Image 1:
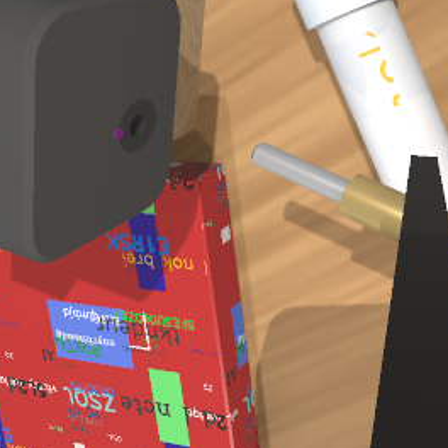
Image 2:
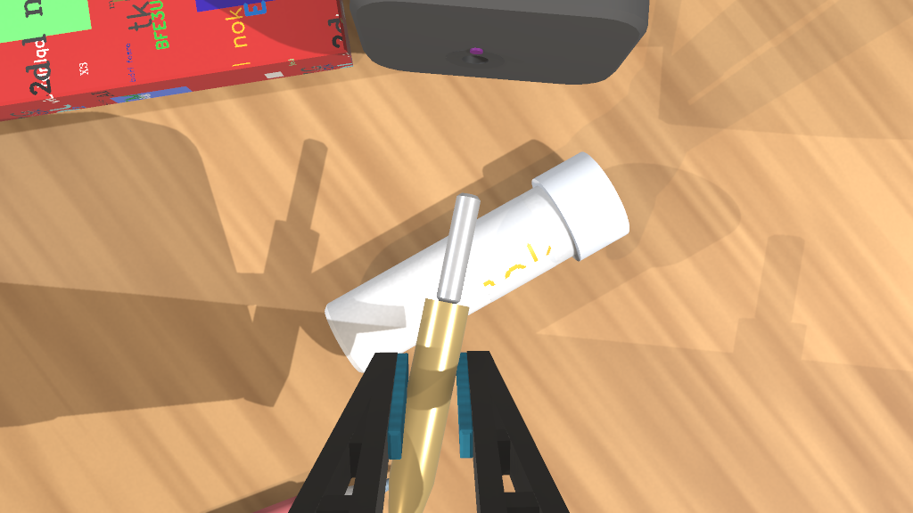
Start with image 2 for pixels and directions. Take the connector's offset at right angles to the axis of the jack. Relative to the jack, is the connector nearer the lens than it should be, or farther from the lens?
Farther
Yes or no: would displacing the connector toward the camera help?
Yes
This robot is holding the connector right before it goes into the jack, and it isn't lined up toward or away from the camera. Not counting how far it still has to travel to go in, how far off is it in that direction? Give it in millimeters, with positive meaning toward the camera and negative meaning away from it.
-2.3 mm
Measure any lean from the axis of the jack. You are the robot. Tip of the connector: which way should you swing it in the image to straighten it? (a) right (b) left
b
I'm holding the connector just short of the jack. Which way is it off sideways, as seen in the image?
Right.
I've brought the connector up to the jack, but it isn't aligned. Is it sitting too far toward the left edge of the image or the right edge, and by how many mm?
The right edge, 0.7 mm
